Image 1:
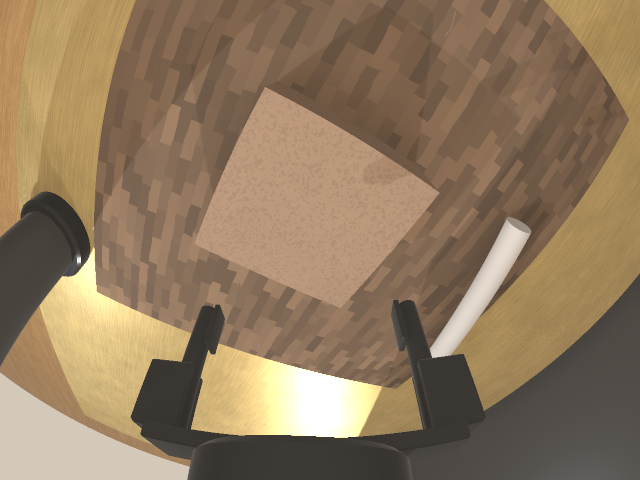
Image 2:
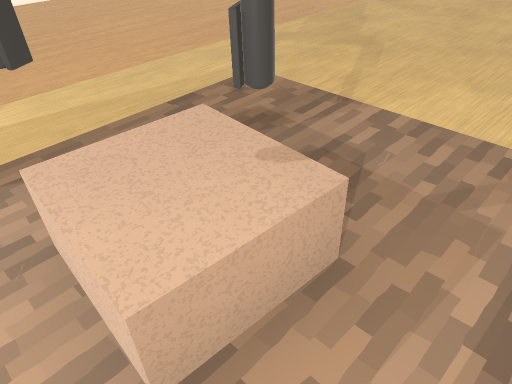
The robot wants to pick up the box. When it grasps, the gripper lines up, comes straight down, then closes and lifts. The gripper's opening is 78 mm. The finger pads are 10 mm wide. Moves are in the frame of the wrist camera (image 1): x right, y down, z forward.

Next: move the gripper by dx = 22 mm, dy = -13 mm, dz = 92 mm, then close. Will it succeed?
No.
